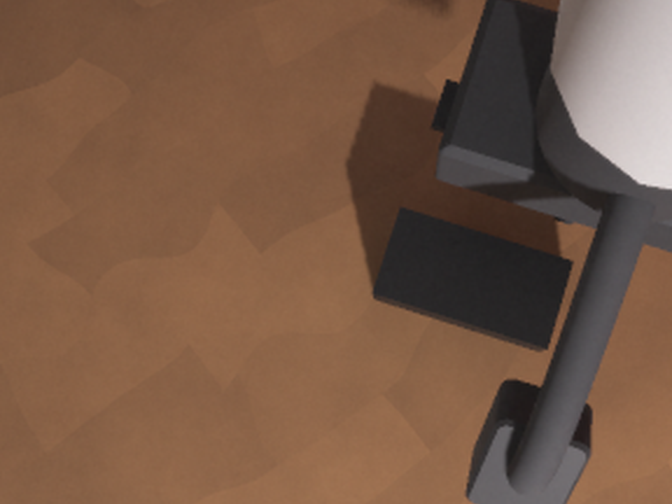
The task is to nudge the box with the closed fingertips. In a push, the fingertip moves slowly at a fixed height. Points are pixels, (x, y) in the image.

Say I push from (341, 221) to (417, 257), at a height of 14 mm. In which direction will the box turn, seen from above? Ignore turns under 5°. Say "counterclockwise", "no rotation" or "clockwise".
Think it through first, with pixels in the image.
In the image, it goes mostly right.
The center of mass is at (471, 280).
The push's line passes through the center of mass.
Pushing right, through the center of mass, slides it with almost no turn.
Answer: no rotation
